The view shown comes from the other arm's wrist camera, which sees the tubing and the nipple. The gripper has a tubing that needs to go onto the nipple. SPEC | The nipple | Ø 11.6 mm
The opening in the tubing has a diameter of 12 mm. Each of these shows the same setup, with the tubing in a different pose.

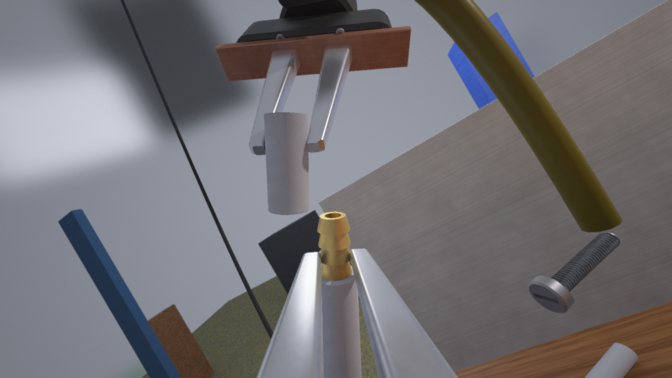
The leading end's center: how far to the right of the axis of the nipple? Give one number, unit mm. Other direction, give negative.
-15.5
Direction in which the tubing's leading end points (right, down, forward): [0.00, 0.99, 0.16]

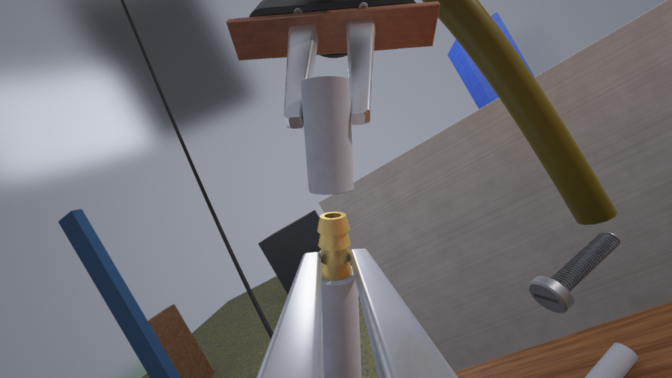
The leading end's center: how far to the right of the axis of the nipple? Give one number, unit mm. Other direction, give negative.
0.0
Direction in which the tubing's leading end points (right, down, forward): [0.05, 0.98, 0.20]

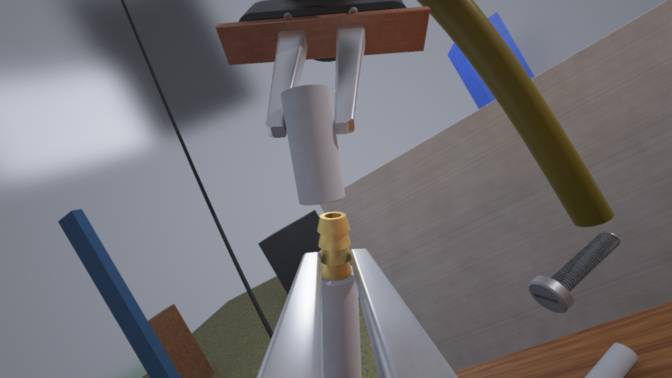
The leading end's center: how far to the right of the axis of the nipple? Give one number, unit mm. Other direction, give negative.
-3.2
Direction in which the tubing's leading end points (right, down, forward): [0.15, 0.98, 0.13]

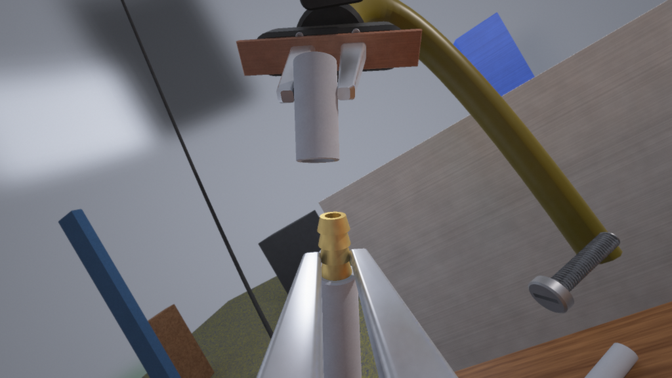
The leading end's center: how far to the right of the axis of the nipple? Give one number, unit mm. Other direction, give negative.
-4.0
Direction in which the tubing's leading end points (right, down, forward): [0.03, 1.00, 0.01]

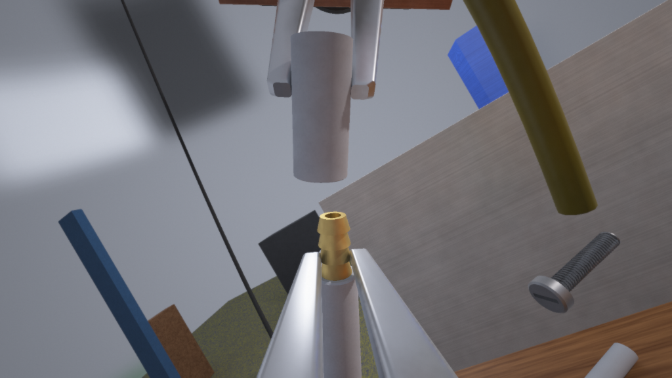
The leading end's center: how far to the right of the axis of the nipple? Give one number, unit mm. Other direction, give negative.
-3.1
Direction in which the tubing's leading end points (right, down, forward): [-0.03, 0.95, 0.31]

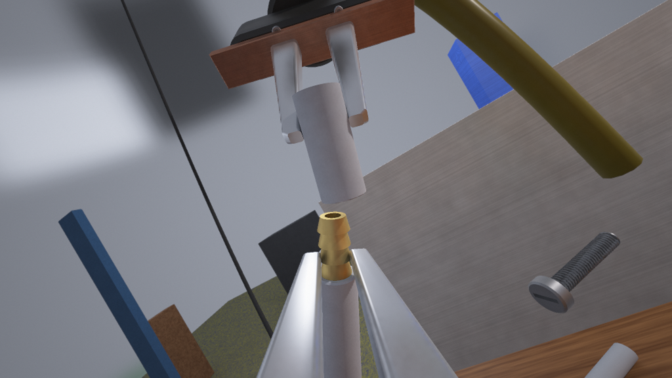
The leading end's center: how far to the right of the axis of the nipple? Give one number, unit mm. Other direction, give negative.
4.1
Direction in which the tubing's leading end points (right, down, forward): [0.26, 0.95, 0.17]

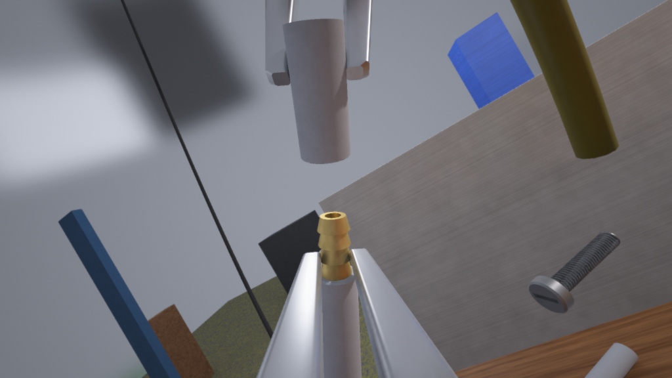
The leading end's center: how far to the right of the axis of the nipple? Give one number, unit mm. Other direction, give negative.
-1.1
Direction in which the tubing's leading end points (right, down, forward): [0.07, 0.90, 0.44]

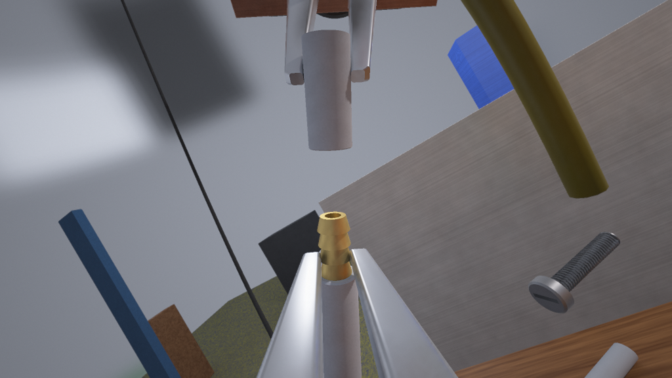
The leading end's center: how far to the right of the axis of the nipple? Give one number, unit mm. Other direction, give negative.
0.6
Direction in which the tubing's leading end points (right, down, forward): [0.04, 0.96, 0.29]
